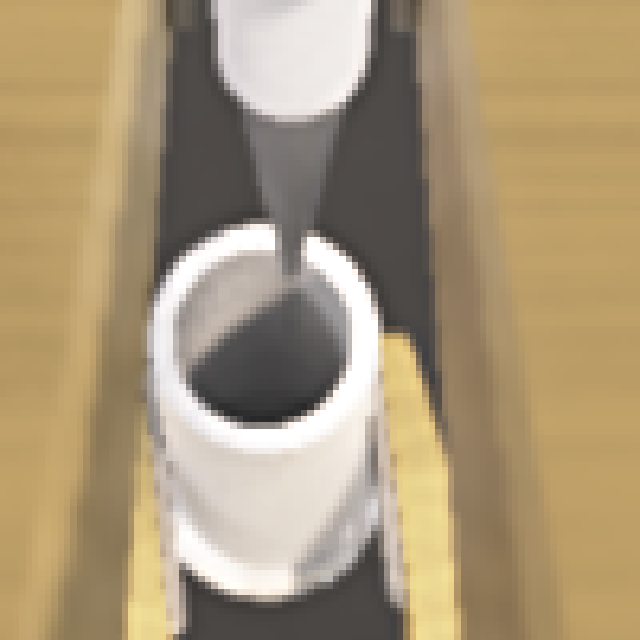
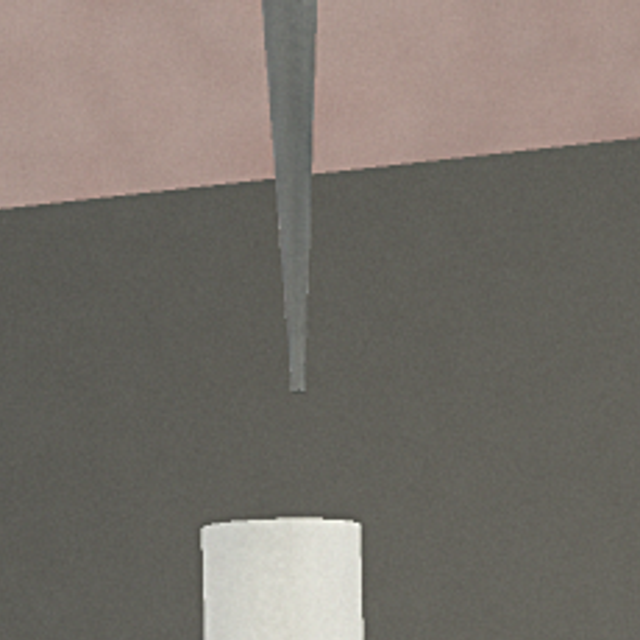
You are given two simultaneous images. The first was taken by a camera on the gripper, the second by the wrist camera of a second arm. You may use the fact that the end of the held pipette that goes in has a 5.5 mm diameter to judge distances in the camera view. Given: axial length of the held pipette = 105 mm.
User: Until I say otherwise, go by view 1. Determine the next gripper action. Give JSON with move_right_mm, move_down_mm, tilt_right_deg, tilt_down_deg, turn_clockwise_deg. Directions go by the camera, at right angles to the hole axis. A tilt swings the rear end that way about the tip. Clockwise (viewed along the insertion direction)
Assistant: {"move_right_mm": -1.5, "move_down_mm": 1.3, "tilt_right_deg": 0, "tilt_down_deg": 0, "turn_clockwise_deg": 0}
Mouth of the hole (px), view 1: (263, 337)
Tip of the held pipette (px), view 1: (290, 268)
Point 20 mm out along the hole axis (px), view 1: (260, 251)
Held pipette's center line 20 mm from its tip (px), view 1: (291, 170)
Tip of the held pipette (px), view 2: (298, 391)
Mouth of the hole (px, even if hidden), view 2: (281, 527)
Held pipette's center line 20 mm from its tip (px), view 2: (292, 142)
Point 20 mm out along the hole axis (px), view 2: (274, 277)
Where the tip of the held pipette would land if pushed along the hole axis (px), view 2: (301, 527)
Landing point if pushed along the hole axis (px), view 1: (290, 315)
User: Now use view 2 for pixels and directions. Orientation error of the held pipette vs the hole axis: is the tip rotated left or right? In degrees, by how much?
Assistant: 0 degrees
